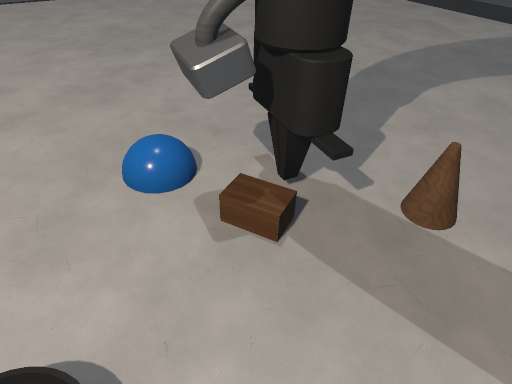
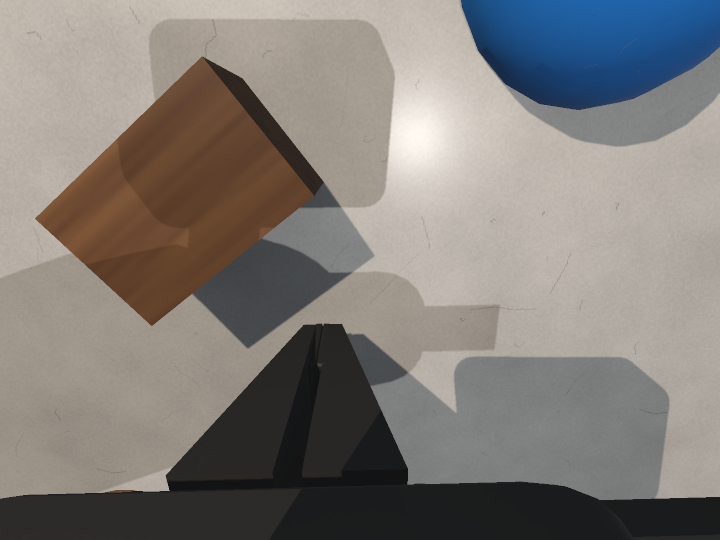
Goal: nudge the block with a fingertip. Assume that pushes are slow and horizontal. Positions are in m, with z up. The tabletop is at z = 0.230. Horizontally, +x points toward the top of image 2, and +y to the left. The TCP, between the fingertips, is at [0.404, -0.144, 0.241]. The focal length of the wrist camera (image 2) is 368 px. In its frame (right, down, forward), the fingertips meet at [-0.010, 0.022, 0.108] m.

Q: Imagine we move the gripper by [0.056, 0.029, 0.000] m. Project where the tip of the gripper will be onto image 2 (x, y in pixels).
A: [197, 139]

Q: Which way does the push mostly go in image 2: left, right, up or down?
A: up

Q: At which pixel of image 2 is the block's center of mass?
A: [198, 197]

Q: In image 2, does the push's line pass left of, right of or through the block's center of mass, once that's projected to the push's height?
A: Right of it

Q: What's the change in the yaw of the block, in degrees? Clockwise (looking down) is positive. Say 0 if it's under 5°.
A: -43

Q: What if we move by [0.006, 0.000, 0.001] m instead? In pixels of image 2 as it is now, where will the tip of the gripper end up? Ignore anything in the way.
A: [323, 328]
